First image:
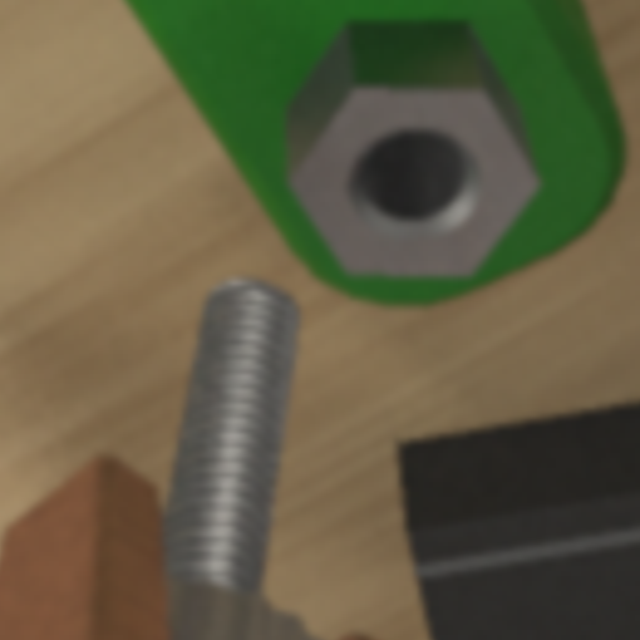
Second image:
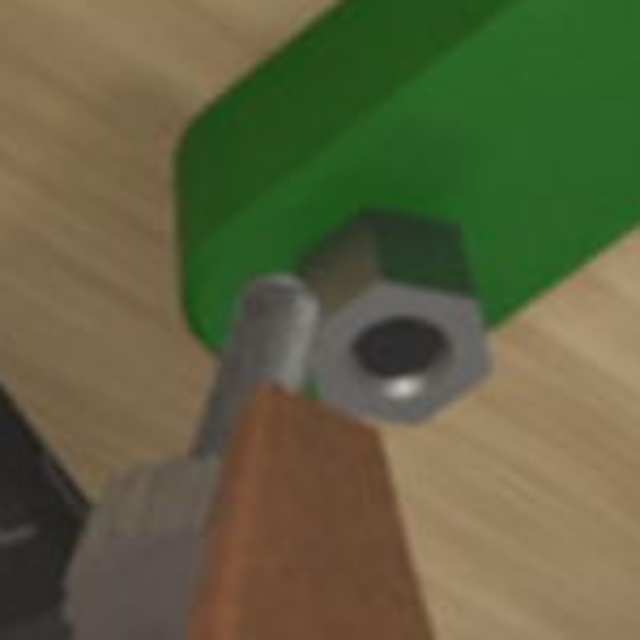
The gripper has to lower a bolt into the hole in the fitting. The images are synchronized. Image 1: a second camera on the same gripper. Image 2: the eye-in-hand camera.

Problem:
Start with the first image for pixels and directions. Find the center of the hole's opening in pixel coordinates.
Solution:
(414, 184)
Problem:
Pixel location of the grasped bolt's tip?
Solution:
(252, 308)
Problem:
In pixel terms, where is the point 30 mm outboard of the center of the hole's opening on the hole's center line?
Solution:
(453, 445)
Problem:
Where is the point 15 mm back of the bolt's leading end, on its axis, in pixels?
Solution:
(225, 473)
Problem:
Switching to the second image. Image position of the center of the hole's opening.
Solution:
(399, 356)
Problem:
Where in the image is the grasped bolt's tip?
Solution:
(281, 308)
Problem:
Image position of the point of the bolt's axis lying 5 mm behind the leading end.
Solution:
(270, 344)
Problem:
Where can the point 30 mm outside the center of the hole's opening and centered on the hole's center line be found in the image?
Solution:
(449, 627)
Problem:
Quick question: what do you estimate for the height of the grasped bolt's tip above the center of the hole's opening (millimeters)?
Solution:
3.5
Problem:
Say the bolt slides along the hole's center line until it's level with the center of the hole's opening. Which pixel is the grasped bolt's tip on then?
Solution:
(277, 281)
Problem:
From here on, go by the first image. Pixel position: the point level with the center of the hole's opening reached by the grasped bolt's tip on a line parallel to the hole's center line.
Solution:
(252, 281)
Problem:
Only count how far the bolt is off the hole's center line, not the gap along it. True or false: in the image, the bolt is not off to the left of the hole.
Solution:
False
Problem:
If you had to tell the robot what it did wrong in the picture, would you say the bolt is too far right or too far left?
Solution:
I'd say it's too far left.
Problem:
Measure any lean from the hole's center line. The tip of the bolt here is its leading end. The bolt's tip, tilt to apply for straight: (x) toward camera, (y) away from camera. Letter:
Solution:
y
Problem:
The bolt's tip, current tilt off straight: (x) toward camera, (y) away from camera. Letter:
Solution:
x
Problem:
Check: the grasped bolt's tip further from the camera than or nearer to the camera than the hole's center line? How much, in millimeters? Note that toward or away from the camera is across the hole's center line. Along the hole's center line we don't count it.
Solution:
8.0 mm further
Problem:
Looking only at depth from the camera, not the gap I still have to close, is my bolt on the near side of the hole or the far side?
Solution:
It's on the far side.
